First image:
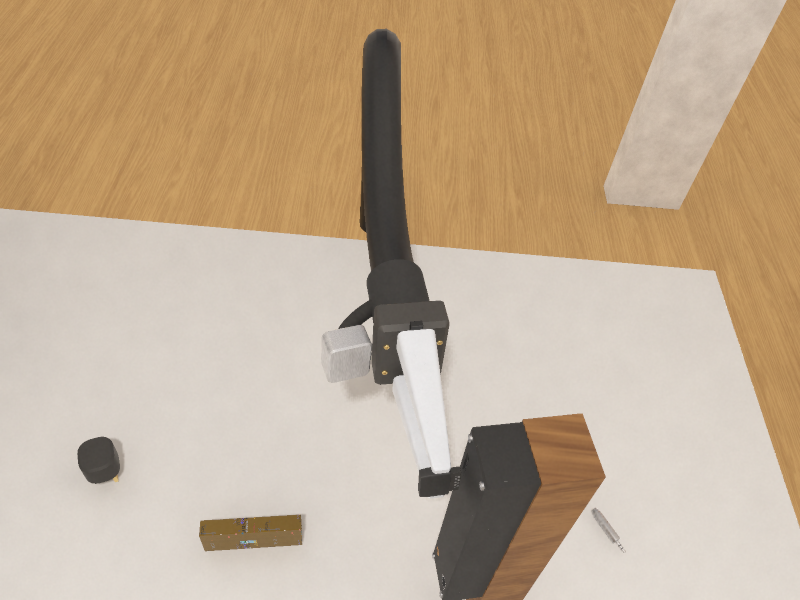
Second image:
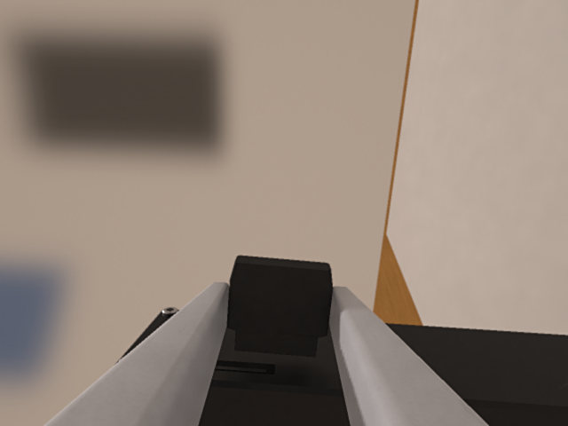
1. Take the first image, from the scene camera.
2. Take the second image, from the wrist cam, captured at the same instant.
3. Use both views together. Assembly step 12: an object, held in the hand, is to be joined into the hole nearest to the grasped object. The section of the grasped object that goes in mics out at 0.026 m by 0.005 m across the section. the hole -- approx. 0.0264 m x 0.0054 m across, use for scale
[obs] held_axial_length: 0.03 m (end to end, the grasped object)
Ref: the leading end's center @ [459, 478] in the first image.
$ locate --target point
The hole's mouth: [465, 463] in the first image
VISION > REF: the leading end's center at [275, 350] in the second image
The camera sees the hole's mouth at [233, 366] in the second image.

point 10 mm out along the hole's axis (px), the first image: [452, 465]
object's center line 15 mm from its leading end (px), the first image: [439, 480]
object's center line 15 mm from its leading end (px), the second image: [279, 306]
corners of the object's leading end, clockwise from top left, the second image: [235, 342], [314, 349], [315, 357], [233, 351]
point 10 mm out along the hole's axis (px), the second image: [233, 337]
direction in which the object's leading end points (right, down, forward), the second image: [-0.09, 0.98, 0.19]
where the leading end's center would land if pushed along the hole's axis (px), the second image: [274, 360]
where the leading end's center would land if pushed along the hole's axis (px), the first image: [464, 477]

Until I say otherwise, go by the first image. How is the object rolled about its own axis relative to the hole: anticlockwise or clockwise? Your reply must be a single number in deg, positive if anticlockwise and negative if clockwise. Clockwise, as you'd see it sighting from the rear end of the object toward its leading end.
+4

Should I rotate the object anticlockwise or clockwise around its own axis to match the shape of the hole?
clockwise

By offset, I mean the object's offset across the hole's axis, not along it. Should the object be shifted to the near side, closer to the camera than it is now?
Yes

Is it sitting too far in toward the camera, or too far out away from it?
Too far out away from it

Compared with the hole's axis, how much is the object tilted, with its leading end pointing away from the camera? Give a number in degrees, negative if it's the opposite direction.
-3

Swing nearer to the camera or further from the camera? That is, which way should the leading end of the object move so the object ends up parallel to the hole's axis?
further

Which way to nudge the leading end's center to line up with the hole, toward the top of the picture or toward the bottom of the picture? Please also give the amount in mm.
up, 9.5 mm

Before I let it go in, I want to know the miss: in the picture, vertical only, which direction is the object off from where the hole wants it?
Down

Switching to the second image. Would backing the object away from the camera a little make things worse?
Yes
